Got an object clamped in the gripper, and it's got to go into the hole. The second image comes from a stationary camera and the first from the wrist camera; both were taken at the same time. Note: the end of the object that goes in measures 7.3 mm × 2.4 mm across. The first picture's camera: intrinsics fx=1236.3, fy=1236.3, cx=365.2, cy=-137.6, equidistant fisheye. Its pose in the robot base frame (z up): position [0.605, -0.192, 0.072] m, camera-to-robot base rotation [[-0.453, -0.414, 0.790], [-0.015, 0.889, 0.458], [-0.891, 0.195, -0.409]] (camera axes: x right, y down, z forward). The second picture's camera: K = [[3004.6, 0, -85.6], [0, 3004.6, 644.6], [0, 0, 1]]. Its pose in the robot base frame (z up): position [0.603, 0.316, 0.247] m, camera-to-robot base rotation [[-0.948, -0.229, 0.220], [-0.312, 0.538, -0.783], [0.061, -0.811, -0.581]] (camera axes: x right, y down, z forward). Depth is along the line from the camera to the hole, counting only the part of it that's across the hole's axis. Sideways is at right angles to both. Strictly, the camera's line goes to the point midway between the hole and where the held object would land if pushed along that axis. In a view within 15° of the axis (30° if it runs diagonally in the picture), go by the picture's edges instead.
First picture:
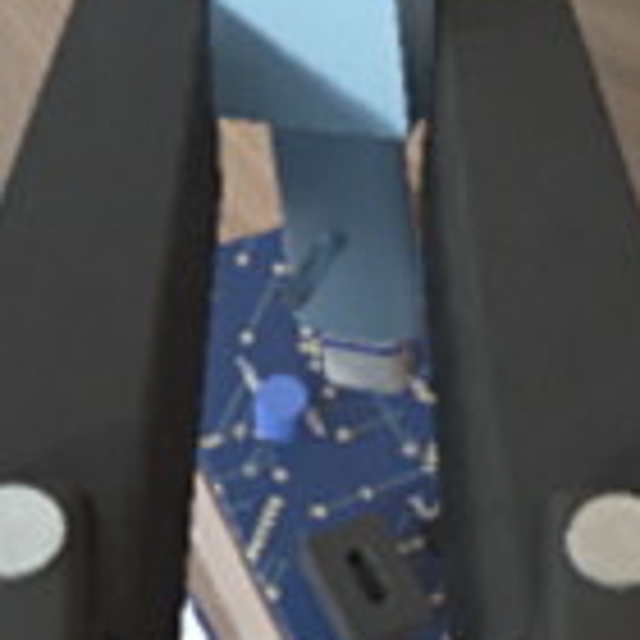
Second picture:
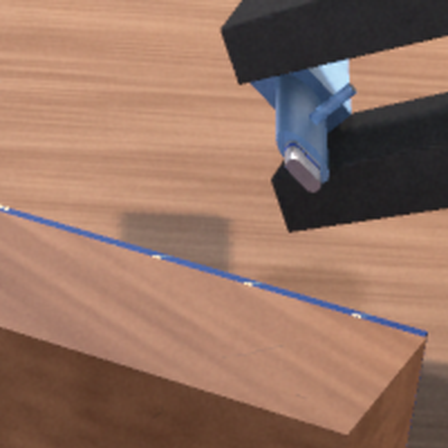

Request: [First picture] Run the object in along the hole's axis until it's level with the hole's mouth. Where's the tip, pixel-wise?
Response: [333, 555]
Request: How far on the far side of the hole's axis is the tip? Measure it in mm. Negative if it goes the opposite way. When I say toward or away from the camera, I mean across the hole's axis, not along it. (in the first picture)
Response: 1.6
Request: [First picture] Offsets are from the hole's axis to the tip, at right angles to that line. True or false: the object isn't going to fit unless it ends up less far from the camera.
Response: True
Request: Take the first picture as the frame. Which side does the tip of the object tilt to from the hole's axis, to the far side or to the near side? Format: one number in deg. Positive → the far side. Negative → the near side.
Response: -18
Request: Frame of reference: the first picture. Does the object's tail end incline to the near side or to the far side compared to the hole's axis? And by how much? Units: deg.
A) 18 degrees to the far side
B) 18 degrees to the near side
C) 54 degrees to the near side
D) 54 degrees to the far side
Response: A
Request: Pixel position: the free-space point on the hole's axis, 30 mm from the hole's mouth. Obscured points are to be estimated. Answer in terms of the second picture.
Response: [297, 224]
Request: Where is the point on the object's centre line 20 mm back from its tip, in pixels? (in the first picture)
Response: [341, 184]
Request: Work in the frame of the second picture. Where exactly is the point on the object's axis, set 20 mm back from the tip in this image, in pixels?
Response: [301, 118]
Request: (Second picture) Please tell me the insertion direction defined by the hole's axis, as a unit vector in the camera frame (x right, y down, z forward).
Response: [-0.46, 0.49, -0.74]
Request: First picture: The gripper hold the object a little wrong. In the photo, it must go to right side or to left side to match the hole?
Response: Right side
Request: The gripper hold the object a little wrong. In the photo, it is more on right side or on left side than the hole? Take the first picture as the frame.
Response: Left side
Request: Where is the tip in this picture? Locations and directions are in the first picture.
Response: [366, 379]
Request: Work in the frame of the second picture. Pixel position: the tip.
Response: [303, 175]
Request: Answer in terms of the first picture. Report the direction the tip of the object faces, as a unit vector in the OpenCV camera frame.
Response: [0.10, 0.96, 0.27]
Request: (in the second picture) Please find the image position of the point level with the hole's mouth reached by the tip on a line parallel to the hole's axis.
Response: [197, 282]
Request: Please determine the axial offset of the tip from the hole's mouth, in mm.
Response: 41.2 mm
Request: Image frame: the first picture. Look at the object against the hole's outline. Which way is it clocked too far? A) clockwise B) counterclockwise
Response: B
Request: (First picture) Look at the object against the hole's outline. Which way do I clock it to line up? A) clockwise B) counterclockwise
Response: A
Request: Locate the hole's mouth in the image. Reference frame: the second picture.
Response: [220, 305]
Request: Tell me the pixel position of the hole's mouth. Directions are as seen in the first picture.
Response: [368, 575]
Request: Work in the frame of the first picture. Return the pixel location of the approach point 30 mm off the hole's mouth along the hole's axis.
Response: [398, 462]
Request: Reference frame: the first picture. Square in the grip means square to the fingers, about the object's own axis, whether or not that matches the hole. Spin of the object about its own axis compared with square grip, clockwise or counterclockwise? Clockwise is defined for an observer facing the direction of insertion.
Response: Clockwise
